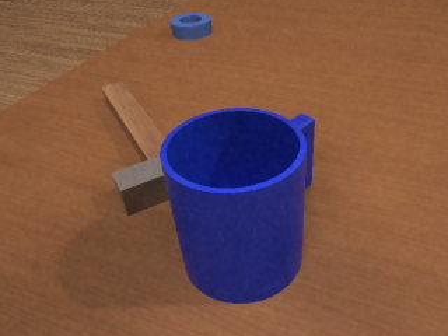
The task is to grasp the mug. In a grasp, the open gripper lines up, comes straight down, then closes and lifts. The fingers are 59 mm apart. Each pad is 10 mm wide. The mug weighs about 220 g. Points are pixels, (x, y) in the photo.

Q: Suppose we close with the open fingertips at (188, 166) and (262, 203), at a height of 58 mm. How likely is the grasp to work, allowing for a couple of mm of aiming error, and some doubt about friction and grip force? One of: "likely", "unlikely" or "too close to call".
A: too close to call
